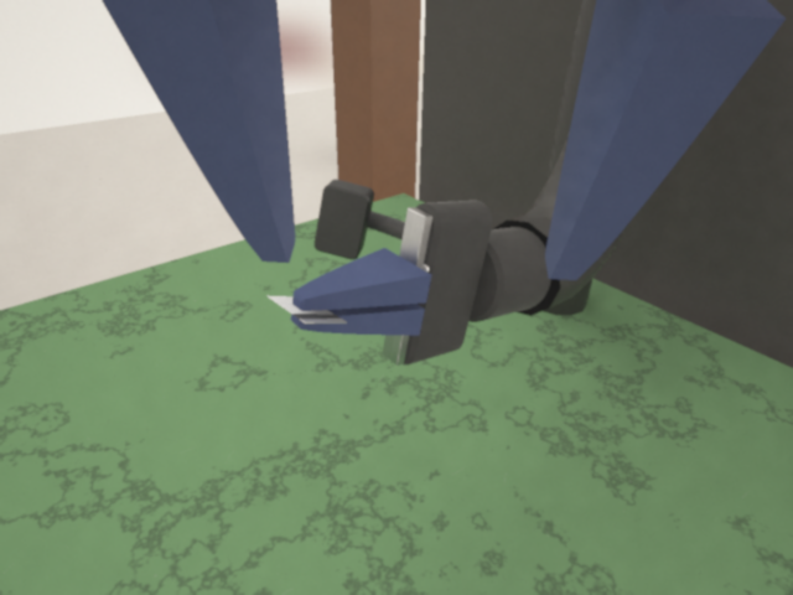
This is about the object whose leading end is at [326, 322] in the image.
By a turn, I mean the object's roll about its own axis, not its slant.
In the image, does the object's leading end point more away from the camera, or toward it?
toward

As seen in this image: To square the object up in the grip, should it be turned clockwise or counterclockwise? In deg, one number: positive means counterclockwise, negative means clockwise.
+13

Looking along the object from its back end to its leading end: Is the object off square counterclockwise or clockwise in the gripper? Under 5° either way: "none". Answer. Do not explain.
counterclockwise

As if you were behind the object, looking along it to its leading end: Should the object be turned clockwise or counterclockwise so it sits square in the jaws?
clockwise
